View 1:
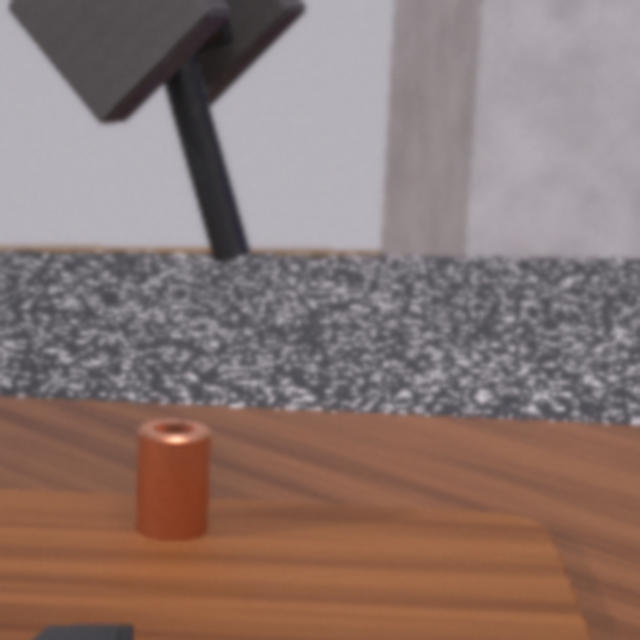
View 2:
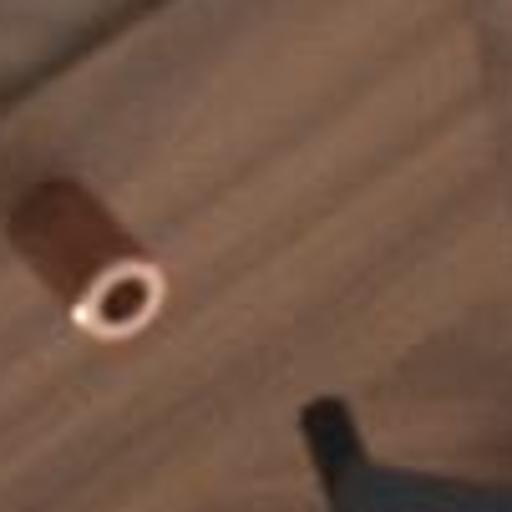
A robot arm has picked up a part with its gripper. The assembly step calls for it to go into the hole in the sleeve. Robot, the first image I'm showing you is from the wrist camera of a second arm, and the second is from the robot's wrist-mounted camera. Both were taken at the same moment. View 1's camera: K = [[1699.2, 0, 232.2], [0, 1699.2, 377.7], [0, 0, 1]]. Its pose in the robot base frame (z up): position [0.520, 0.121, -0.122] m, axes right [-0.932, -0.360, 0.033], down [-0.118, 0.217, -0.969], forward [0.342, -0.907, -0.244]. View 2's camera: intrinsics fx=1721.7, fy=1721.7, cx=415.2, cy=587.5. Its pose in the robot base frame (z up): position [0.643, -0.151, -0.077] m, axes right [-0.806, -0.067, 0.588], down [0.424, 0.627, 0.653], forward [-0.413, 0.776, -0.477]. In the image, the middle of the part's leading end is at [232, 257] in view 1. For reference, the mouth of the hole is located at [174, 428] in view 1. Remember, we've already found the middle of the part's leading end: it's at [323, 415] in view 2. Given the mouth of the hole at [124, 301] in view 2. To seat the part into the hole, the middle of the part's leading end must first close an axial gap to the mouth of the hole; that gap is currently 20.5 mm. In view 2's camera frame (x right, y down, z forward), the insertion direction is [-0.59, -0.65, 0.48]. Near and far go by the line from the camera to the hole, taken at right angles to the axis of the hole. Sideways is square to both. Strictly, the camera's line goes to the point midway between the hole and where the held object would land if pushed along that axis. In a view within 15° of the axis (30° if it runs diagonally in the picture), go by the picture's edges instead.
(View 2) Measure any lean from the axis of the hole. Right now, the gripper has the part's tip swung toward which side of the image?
Right
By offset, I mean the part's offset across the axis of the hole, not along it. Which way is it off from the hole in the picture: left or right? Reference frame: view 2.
Right
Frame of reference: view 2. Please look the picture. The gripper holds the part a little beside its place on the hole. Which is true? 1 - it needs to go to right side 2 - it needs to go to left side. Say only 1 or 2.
2
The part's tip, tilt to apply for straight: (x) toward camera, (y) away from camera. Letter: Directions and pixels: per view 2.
x
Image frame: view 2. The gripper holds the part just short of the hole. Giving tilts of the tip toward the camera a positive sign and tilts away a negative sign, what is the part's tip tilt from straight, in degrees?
-10°
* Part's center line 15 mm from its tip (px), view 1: [195, 126]
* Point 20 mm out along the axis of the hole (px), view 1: [178, 257]
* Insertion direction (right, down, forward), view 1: [-0.03, 0.97, 0.24]
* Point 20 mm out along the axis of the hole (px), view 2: [254, 448]
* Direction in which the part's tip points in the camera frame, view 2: [-0.29, -0.75, 0.59]
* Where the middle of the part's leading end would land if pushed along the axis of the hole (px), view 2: [188, 269]
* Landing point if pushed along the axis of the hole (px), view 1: [226, 434]
